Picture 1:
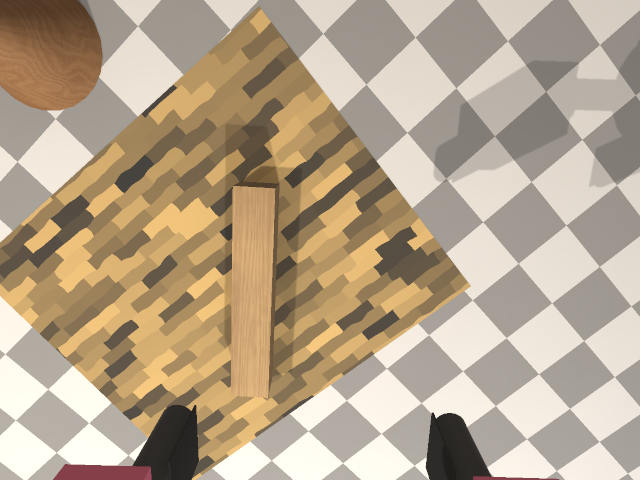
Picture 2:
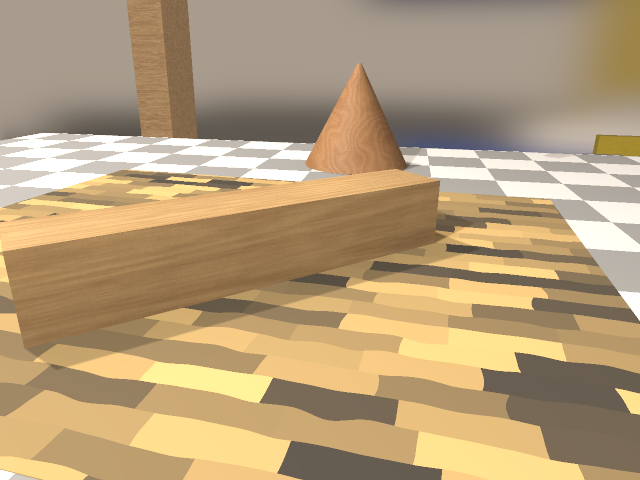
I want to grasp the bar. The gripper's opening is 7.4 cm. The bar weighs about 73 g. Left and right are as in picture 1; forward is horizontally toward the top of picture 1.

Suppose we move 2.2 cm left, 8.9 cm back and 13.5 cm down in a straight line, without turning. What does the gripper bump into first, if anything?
Nothing
